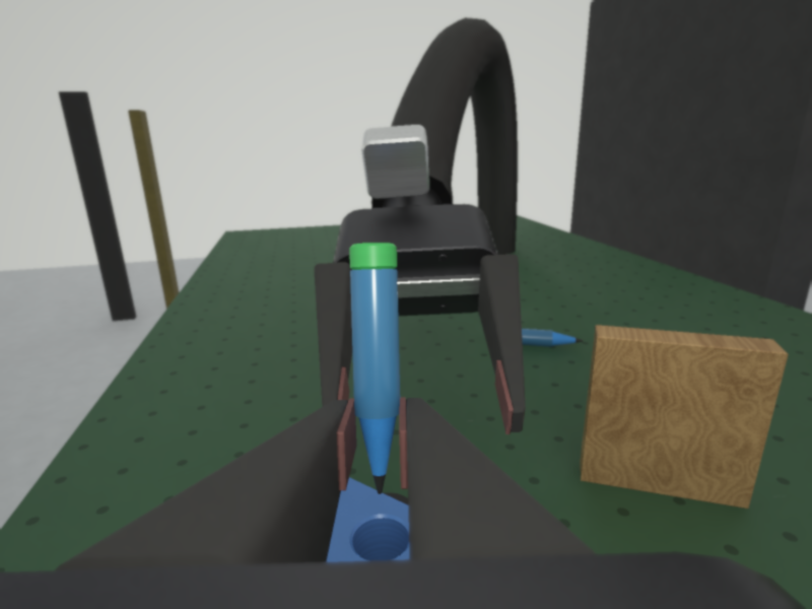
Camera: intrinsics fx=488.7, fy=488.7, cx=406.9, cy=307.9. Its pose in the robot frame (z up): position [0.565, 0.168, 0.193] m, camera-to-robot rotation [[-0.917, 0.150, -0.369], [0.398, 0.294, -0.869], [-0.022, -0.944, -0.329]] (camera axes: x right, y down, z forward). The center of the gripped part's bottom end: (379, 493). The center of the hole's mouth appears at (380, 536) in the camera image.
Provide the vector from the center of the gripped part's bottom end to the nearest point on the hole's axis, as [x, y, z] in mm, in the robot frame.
[1.3, 2.8, 0.0]
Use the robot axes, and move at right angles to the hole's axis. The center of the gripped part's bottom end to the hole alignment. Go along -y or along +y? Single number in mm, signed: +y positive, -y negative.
2.8
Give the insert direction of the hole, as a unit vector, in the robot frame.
[0.00, 0.00, -1.00]
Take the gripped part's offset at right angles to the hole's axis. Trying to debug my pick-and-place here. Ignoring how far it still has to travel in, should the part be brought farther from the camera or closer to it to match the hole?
Closer
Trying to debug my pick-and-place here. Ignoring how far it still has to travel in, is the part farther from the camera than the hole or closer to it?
Farther
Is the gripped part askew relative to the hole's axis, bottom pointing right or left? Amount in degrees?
1.3° left
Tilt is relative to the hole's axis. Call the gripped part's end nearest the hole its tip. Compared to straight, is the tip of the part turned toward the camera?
Yes
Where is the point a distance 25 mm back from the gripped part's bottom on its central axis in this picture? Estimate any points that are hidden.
(377, 421)
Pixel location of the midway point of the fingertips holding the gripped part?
(378, 421)
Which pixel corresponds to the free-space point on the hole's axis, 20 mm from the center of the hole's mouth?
(378, 489)
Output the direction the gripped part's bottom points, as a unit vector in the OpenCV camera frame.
[0.02, 1.00, 0.05]
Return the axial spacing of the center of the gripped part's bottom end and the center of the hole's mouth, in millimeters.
15.9
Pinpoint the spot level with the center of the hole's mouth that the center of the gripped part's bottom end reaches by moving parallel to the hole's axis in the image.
(381, 529)
